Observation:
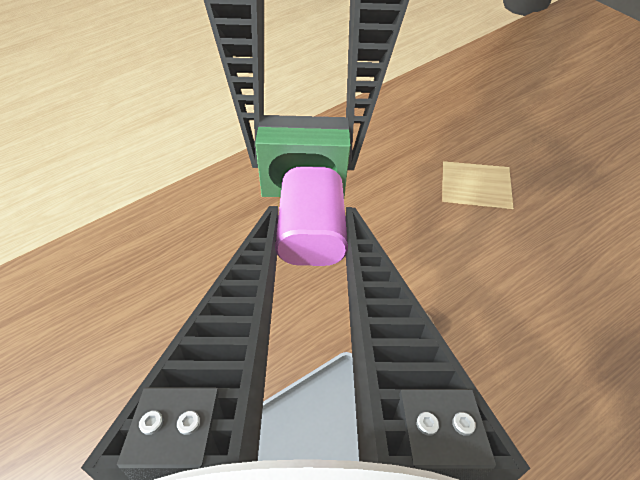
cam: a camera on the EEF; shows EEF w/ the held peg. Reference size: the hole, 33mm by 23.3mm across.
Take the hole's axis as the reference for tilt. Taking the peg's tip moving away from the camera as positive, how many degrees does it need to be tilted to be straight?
-8°

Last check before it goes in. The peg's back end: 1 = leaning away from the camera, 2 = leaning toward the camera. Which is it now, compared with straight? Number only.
2

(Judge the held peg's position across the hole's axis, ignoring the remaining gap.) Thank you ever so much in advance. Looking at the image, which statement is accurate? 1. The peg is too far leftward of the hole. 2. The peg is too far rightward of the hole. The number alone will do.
2

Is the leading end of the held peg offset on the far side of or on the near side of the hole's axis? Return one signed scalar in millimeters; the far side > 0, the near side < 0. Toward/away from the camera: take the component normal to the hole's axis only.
5

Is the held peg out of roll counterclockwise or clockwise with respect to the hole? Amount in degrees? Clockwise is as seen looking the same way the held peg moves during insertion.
0 degrees

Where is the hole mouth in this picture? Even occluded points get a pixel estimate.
(302, 173)

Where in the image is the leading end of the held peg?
(312, 183)

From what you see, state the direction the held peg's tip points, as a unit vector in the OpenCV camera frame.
[-0.01, -0.66, 0.75]

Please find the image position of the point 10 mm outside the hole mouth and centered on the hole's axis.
(302, 187)

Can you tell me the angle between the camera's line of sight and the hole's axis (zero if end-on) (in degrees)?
39

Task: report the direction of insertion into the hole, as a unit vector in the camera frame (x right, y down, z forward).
[0.00, -0.76, 0.65]

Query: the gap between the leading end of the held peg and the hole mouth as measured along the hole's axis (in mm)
1

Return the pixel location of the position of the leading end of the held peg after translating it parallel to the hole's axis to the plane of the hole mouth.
(312, 181)
